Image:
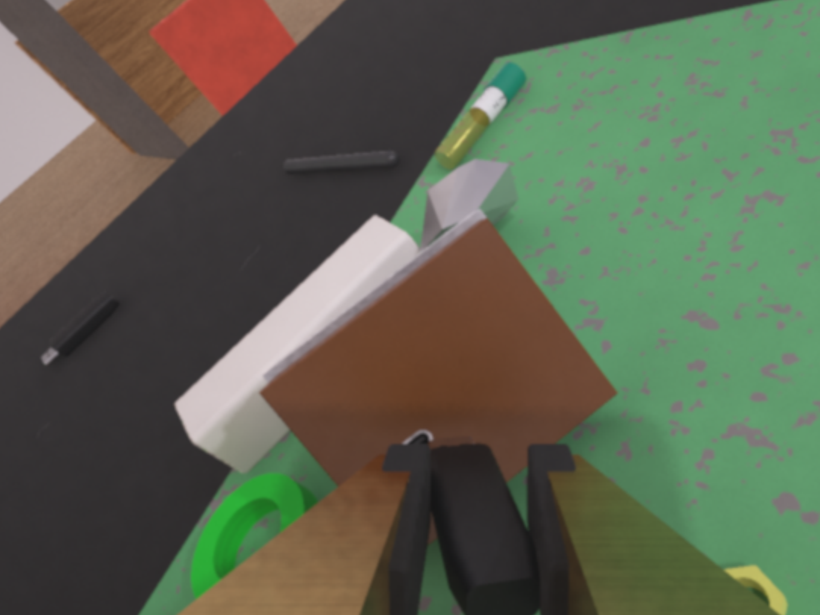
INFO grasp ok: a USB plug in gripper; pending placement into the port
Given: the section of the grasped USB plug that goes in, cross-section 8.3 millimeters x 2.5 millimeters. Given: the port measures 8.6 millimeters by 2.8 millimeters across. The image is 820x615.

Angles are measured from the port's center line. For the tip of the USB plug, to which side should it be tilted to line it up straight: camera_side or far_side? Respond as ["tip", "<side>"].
["tip", "far_side"]

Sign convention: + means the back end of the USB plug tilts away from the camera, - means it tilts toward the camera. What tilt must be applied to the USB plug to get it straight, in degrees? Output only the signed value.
-11.9

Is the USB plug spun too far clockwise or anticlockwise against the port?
clockwise

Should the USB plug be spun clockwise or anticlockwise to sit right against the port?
anticlockwise

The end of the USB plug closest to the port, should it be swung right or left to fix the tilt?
It should be swung right.

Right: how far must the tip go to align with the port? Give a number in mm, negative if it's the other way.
-7.5

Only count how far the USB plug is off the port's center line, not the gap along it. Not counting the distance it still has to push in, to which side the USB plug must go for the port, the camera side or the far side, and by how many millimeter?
To the far side, 3.1 mm.

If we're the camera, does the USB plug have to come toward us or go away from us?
away from us

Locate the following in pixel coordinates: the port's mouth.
(410, 449)

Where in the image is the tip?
(450, 442)

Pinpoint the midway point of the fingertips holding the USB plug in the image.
(478, 483)

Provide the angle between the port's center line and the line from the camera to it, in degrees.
19.0 degrees

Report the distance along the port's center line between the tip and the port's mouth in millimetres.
9.0 mm

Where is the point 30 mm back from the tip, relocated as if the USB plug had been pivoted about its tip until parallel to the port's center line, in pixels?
(468, 517)

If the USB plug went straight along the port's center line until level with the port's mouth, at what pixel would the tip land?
(447, 427)
